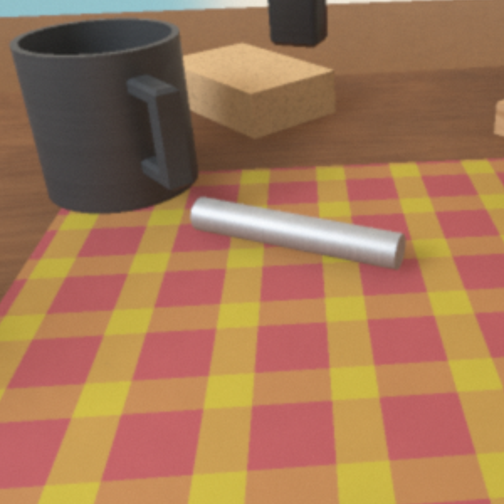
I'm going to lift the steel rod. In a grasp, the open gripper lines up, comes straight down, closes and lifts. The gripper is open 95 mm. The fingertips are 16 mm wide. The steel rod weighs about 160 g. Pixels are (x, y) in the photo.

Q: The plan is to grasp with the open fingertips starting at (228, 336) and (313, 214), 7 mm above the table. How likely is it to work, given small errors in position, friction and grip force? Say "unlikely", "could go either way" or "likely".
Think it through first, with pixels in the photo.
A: Way in: clear.
The fingers overlap it by 9 mm from their tips.
Width at the pads: 15 mm
Once gripped, the pads press on it about 5° from head-on.
Weight: about 160 g
Center of mass: (294, 231), 2 mm horizontally from the middle of where it's gripped
The pads can hold that.
Answer: likely
